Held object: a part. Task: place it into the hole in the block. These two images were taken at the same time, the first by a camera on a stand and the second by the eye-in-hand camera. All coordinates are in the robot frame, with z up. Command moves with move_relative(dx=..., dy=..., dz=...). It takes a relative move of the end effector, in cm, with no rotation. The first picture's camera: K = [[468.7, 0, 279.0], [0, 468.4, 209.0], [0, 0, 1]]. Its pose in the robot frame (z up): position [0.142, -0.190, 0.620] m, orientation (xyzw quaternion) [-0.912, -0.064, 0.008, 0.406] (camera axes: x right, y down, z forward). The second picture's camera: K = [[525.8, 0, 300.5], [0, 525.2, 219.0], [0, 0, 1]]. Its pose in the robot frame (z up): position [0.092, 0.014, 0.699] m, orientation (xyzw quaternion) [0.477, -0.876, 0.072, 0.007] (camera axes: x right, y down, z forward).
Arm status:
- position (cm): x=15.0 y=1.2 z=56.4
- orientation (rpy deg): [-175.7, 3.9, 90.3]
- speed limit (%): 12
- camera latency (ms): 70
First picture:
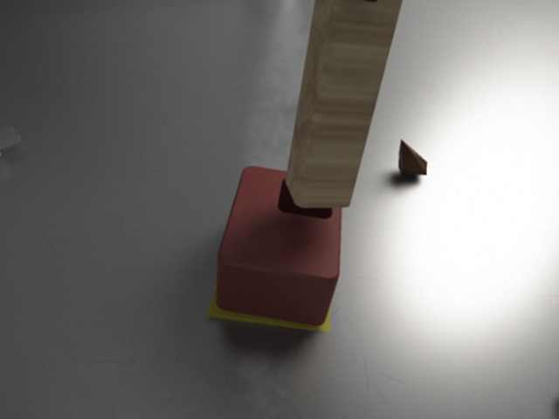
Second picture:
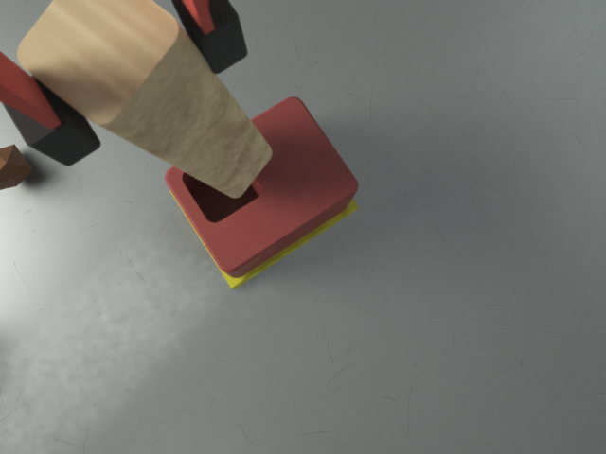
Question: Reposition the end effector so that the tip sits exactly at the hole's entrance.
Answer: move_relative(dx=-0.5, dy=1.0, dz=-1.2)

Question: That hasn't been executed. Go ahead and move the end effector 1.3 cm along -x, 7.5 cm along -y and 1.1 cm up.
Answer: move_relative(dx=-1.3, dy=-7.5, dz=1.1)

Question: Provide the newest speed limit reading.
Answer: 12%
